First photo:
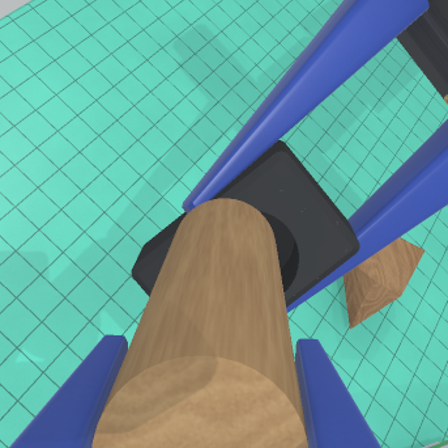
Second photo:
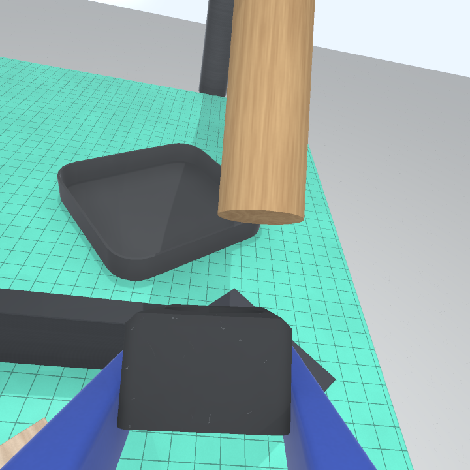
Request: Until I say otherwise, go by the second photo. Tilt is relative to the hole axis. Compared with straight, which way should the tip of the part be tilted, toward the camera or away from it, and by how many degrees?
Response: Toward the camera, 2°
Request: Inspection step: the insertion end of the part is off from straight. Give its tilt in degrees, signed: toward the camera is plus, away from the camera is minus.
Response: -2°
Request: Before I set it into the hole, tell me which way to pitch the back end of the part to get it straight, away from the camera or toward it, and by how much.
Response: Away from the camera by 2°
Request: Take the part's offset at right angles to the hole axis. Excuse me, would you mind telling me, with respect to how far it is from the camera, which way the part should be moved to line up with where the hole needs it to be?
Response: Farther from the camera
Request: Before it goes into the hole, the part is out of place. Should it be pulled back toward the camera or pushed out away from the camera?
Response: Pushed out
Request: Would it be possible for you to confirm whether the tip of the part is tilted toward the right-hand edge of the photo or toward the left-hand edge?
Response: It is tilted toward the left-hand edge.
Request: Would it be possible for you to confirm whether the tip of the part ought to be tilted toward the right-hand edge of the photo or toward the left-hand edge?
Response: It ought to be tilted toward the right-hand edge.
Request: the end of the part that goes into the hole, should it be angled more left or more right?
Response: right
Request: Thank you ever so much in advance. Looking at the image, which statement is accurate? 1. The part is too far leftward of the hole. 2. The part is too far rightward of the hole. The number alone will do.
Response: 2
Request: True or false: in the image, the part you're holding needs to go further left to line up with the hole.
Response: True
